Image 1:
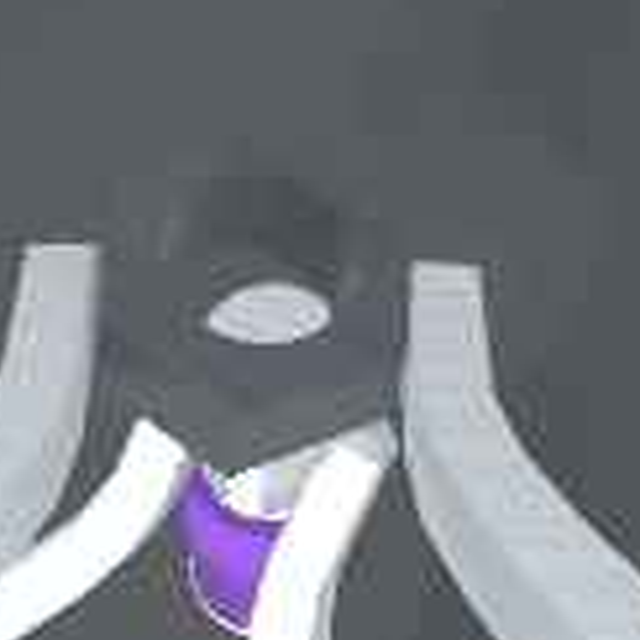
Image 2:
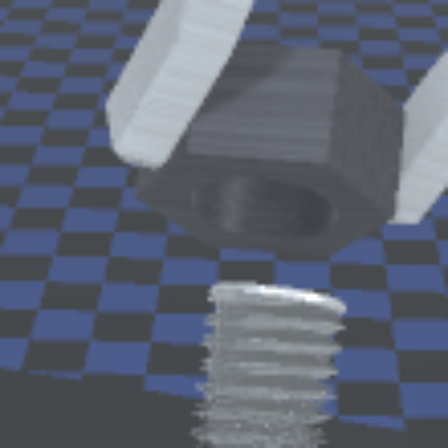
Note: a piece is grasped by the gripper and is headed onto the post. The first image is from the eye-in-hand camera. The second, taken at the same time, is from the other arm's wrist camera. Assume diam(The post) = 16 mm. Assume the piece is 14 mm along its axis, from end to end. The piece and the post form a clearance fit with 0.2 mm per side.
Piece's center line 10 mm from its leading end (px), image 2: (273, 129)
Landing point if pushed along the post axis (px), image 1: (242, 354)
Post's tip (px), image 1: (275, 359)
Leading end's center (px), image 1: (242, 328)
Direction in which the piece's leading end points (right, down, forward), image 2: [-0.13, 0.94, -0.33]
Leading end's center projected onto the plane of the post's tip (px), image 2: (252, 290)
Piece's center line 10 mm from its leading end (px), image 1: (256, 276)
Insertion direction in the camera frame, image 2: [-0.13, 0.99, -0.10]

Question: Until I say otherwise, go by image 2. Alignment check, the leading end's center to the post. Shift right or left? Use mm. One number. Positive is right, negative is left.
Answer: 3

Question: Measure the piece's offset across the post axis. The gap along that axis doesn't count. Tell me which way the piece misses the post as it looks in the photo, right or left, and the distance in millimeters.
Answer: Left, 3 millimeters
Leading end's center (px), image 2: (263, 209)

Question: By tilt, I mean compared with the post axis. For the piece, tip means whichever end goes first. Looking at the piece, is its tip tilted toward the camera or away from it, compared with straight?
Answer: toward

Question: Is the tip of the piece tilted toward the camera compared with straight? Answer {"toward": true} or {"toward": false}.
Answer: {"toward": true}
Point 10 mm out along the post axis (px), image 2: (289, 208)
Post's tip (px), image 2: (278, 295)

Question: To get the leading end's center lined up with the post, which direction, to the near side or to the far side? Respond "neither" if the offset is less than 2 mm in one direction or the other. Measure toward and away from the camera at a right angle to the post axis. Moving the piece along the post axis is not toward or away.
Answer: neither

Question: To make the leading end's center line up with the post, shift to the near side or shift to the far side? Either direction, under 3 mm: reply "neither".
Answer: neither

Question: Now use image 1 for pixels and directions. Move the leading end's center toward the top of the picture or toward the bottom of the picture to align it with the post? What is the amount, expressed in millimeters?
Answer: Down, 1 mm

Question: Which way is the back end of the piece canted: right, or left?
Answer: It's canted right.
